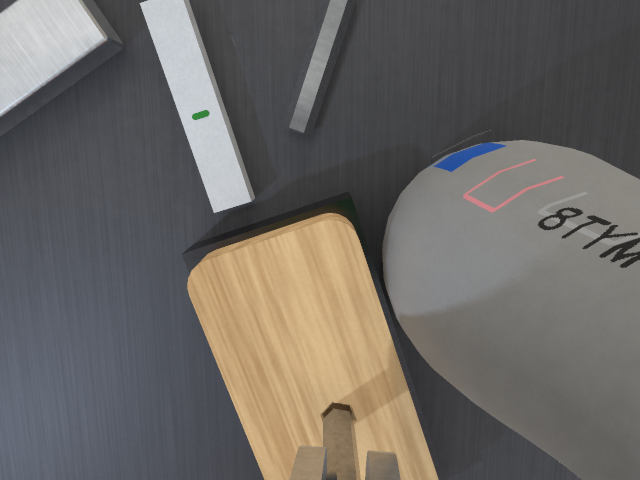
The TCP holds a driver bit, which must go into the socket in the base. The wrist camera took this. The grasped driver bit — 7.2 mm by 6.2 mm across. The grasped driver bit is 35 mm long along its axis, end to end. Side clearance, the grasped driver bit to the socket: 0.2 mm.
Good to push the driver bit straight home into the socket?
Yes. It's lined up and straight, so push it straight in.
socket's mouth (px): x=338, y=417
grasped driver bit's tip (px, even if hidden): x=338, y=421
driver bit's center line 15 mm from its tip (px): x=341, y=465
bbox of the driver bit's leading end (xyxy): [325, 409, 351, 432]
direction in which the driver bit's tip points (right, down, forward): [-0.01, -0.19, 0.98]
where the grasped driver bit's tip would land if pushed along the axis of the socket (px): x=338, y=418
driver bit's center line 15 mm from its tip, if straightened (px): x=341, y=465
